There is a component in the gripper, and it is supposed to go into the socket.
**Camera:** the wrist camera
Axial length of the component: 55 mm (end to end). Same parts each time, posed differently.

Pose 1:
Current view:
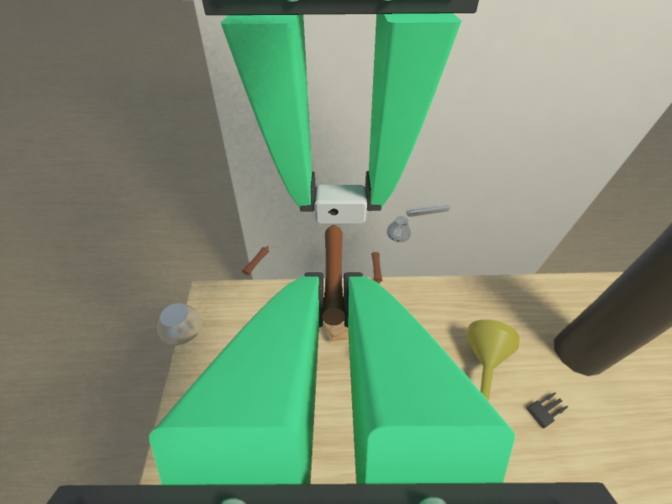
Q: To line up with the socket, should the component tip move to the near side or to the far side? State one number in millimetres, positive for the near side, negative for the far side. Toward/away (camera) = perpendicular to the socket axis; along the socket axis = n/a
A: 0
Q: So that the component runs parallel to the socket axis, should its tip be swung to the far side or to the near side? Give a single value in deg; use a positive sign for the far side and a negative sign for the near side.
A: 0
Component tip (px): (333, 227)
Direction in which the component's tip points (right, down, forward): [-0.01, -0.71, 0.71]

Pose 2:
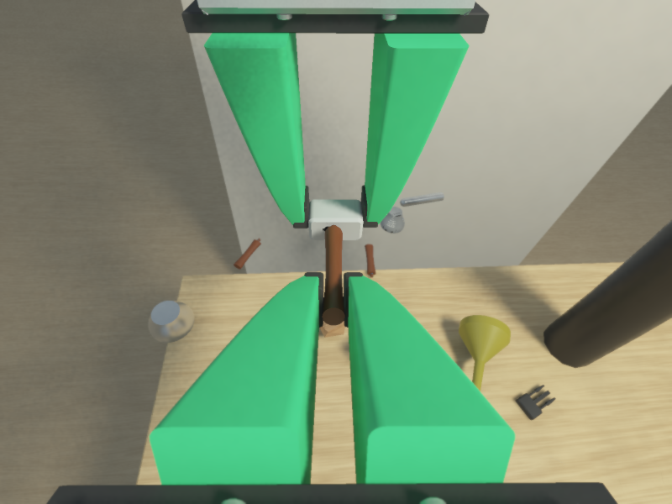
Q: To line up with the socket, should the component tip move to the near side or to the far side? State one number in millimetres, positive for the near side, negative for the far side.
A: -2
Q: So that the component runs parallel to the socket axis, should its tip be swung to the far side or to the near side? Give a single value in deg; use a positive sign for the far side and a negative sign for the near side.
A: -4
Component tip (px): (333, 227)
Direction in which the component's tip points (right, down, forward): [-0.01, -0.71, 0.71]

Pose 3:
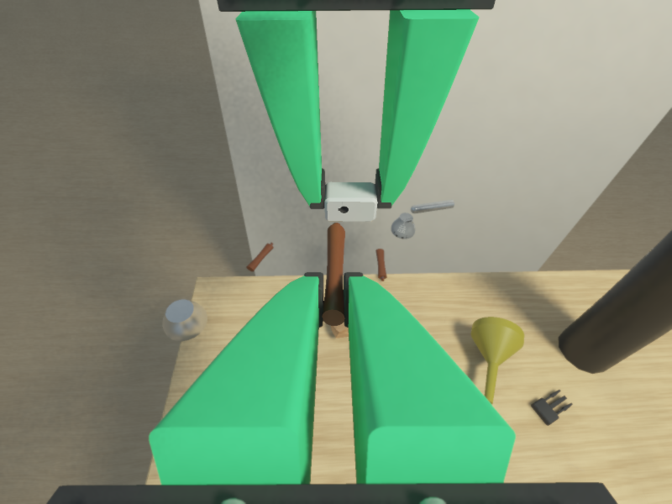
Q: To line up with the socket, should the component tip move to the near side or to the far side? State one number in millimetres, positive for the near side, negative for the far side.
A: -1
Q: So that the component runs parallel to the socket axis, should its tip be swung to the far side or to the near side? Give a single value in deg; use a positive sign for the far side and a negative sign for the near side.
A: 2
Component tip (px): (336, 225)
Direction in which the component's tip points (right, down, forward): [0.02, -0.74, 0.67]

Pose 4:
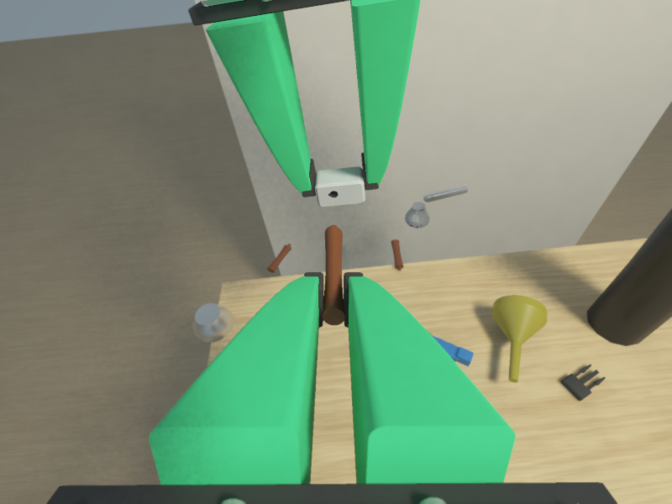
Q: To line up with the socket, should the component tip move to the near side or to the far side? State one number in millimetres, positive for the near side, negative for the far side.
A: 0
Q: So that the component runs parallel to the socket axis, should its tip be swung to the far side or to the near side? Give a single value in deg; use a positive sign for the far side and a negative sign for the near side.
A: 0
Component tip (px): (333, 227)
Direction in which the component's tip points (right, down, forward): [-0.01, -0.71, 0.71]

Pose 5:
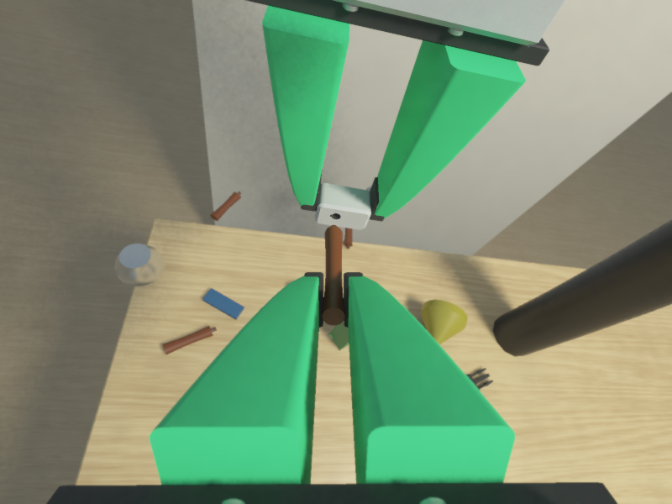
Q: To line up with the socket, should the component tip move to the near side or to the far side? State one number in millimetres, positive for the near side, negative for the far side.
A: 1
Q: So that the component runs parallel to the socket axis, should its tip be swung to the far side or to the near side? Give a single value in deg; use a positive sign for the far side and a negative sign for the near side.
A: -11
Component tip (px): (333, 227)
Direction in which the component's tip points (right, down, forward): [-0.01, -0.71, 0.71]

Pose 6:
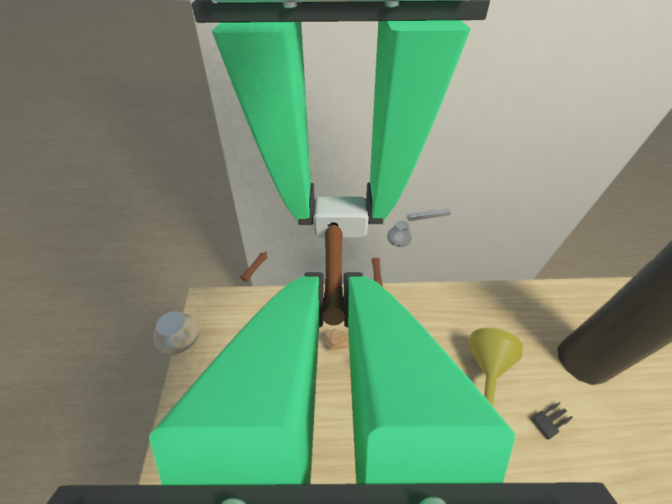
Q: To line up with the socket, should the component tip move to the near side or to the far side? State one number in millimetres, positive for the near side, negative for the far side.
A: 0
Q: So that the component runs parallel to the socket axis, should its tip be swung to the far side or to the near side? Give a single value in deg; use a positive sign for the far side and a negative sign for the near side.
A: 0
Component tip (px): (333, 227)
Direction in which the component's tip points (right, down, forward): [-0.01, -0.71, 0.71]

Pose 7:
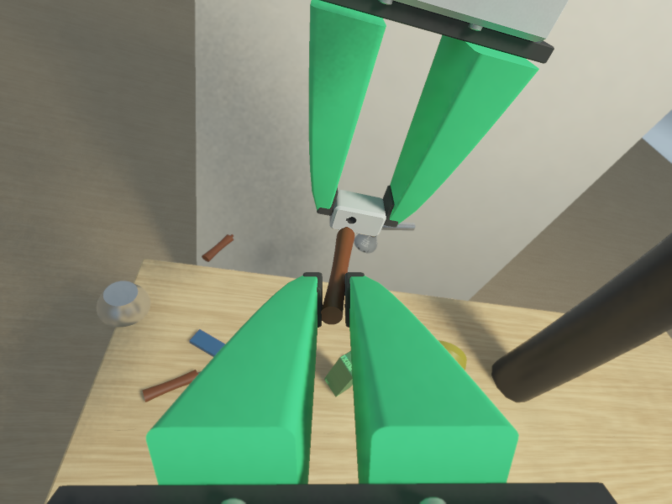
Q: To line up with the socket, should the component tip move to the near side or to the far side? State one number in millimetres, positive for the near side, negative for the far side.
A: 1
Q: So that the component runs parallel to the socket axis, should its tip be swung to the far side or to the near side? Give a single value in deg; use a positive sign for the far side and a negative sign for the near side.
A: -2
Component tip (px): (346, 229)
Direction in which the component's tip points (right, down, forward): [0.13, -0.68, 0.72]

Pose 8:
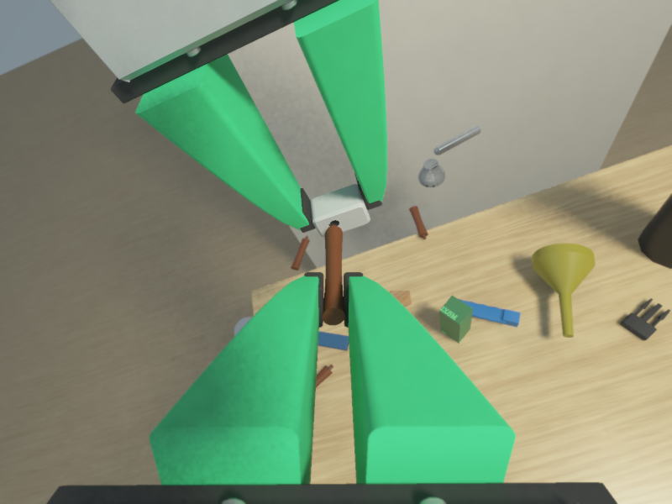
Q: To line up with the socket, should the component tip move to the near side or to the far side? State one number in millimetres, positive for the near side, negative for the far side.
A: 1
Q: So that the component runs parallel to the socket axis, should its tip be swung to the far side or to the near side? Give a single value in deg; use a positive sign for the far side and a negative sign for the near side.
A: -7
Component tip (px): (333, 227)
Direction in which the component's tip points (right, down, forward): [-0.01, -0.71, 0.71]
